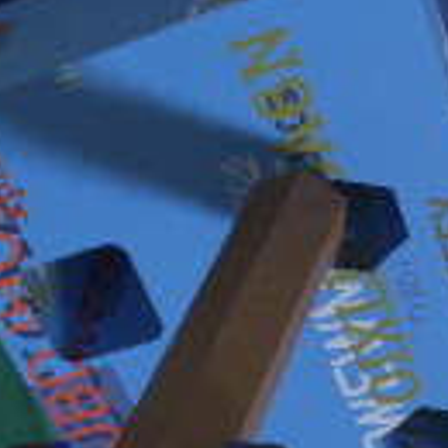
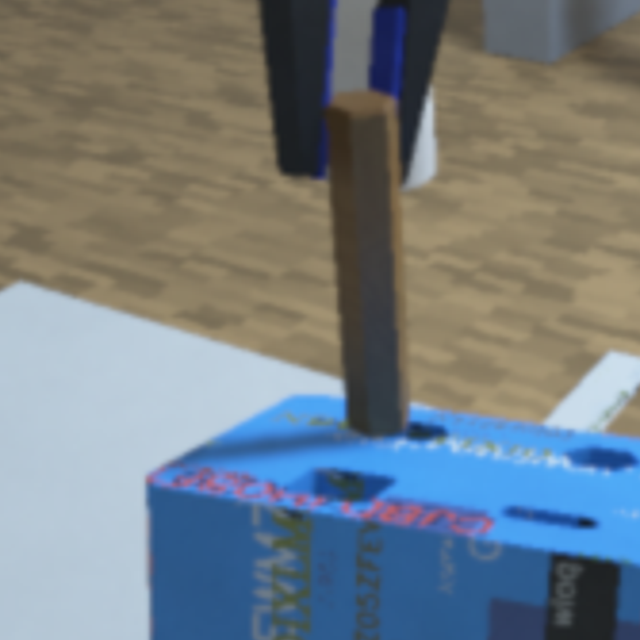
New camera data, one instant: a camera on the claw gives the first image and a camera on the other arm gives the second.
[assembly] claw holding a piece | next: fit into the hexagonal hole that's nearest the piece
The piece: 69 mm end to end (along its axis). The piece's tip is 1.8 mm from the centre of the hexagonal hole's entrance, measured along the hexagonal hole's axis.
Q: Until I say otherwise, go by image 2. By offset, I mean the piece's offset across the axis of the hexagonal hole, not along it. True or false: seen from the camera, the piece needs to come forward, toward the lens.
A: False
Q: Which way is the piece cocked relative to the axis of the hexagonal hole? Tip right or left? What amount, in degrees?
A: right, 4°
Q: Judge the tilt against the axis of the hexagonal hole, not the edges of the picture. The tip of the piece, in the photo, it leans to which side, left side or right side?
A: right
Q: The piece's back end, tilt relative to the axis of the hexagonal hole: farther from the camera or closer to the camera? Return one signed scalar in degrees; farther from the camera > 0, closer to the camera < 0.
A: -16
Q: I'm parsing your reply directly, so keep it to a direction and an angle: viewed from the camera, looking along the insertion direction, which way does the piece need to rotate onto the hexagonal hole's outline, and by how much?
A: counterclockwise 23°
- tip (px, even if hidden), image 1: (301, 206)
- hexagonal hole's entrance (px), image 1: (352, 227)
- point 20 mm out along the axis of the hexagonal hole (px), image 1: (354, 310)
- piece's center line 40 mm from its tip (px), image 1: (200, 414)
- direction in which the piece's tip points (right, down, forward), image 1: [0.36, -0.65, 0.67]
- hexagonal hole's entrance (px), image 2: (415, 431)
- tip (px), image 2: (378, 425)
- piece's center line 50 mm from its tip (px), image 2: (365, 197)
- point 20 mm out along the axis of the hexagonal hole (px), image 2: (418, 337)
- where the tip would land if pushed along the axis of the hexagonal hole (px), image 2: (378, 433)
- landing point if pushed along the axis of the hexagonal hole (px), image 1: (301, 199)
